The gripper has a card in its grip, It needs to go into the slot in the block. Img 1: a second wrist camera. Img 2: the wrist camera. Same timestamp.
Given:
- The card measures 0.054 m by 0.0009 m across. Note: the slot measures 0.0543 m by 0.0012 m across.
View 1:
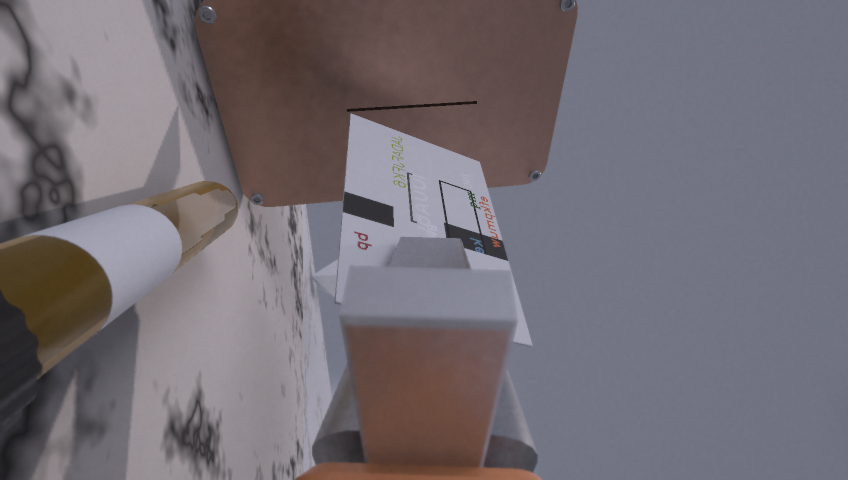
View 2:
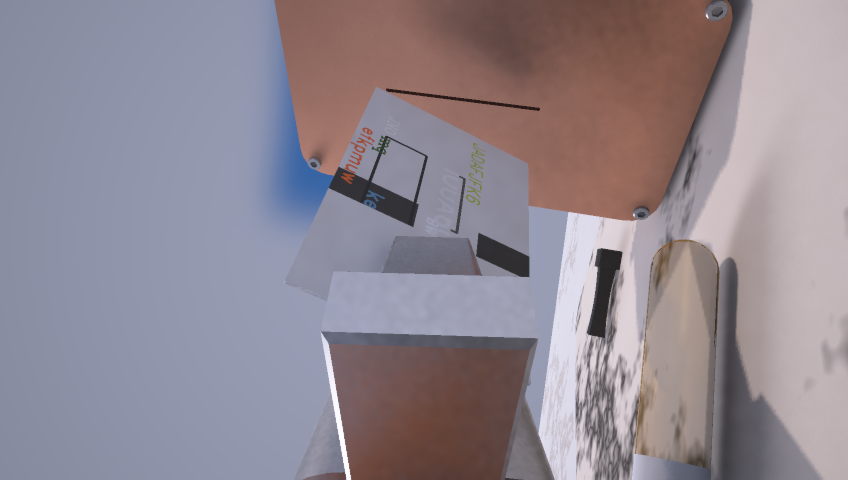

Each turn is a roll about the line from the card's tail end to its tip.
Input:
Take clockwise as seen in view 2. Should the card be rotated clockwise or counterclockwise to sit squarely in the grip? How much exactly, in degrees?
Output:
counterclockwise, 25°

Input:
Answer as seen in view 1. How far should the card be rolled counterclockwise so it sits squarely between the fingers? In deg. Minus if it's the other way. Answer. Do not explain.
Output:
25
